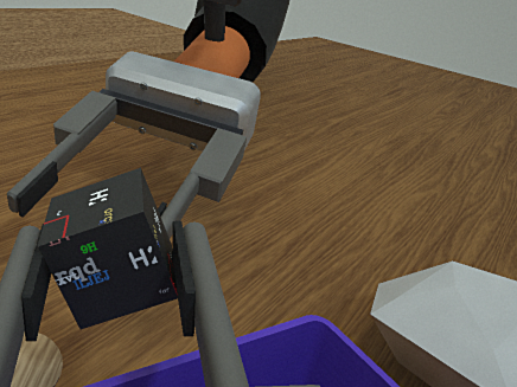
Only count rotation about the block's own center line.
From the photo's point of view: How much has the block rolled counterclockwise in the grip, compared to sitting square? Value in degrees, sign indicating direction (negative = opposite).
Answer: +20

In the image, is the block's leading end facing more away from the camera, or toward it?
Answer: Away

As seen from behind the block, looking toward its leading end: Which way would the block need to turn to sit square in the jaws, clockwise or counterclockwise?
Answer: Clockwise
